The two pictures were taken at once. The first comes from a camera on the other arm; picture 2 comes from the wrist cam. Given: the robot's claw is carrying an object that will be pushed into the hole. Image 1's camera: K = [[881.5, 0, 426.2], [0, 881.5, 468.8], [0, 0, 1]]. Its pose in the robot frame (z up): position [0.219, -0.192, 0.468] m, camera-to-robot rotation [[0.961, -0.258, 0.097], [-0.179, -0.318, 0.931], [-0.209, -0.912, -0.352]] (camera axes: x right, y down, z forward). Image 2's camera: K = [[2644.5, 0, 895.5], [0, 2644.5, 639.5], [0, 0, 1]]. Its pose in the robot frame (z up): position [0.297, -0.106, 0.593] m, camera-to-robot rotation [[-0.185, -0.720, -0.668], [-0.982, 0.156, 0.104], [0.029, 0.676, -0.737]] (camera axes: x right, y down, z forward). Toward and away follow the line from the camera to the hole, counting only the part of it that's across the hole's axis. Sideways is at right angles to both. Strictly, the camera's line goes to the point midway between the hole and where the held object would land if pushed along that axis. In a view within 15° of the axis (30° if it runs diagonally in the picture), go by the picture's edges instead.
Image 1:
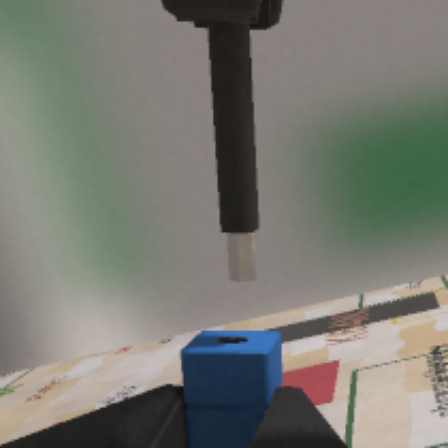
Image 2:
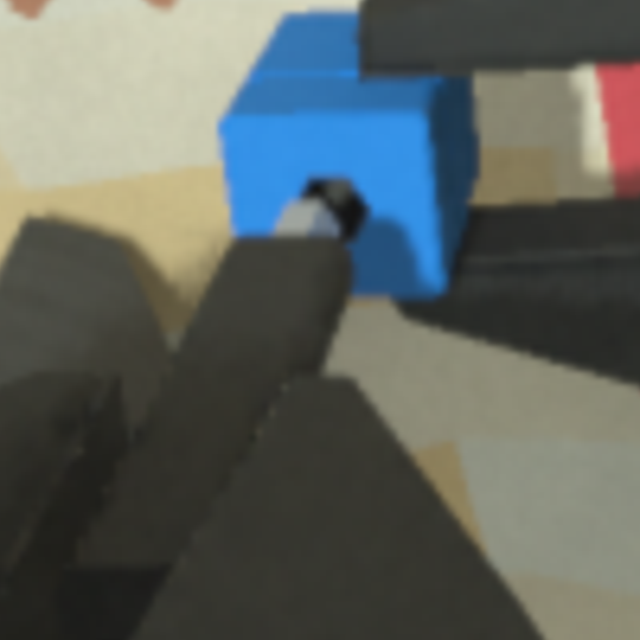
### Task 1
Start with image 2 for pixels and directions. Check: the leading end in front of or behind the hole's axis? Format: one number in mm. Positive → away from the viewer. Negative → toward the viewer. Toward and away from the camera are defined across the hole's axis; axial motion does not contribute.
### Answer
-1.9
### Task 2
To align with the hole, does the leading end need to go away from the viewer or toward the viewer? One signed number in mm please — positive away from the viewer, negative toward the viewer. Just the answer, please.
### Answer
1.9
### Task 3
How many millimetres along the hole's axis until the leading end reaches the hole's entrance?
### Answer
9.1 mm
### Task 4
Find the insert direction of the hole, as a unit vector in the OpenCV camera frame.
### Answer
[-0.03, -0.49, 0.87]
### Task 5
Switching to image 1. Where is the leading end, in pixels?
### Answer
[243, 279]
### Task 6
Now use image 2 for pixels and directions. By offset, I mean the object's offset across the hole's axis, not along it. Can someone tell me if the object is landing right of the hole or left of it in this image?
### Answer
It's landing left of it.
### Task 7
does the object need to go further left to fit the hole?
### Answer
no
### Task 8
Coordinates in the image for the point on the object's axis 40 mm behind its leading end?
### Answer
[182, 516]
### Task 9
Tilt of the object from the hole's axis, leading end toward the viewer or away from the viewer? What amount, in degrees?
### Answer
0°
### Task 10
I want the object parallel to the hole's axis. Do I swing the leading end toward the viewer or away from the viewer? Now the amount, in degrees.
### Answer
0°
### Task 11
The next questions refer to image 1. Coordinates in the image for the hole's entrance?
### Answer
[232, 339]
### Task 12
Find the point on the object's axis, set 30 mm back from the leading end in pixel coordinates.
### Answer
[230, 54]
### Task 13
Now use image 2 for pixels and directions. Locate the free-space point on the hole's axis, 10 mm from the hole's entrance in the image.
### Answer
[307, 265]
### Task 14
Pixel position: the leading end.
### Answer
[307, 227]
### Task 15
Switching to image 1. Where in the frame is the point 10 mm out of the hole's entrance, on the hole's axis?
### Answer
[228, 272]
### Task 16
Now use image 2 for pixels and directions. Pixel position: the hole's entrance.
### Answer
[332, 209]
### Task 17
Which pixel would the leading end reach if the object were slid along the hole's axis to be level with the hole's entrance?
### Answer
[330, 178]
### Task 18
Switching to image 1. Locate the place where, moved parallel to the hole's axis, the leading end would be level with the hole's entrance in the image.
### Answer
[246, 340]
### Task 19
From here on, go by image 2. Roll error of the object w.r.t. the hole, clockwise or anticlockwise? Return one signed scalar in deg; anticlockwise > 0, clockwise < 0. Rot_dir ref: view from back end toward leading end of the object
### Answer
-1
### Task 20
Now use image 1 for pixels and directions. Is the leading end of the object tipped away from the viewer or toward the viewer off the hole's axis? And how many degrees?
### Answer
away, 1°
